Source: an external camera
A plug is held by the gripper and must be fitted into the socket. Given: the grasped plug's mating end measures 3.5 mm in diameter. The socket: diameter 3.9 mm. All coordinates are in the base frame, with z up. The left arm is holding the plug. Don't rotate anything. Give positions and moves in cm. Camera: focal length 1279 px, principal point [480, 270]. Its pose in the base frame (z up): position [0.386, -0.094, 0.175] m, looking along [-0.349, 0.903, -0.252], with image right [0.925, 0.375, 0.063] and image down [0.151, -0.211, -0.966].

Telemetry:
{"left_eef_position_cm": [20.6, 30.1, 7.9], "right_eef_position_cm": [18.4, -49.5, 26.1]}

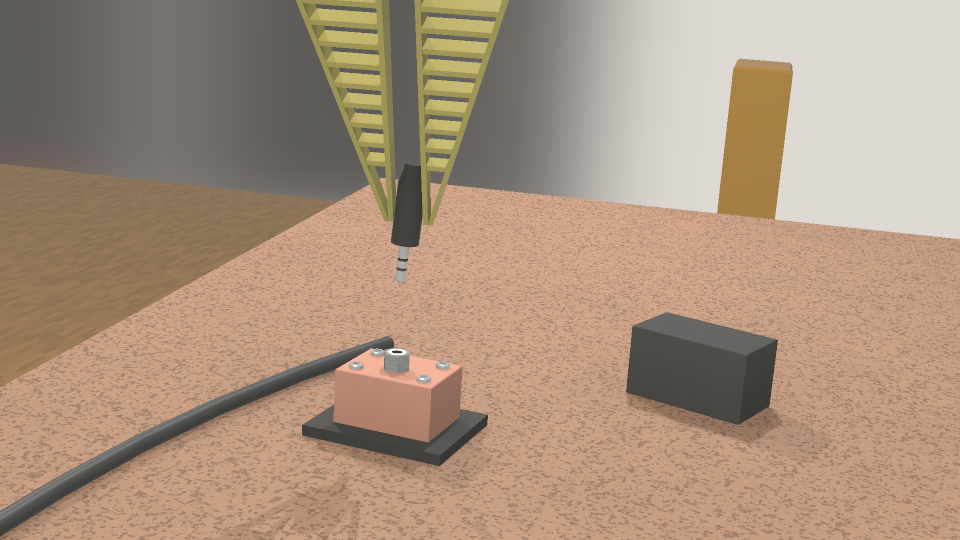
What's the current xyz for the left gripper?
[20.6, 30.1, 7.9]

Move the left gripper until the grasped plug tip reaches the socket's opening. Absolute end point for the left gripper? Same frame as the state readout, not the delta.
[20.6, 30.2, 5.2]

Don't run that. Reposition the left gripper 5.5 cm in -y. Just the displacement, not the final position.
[0.0, -5.5, 0.0]
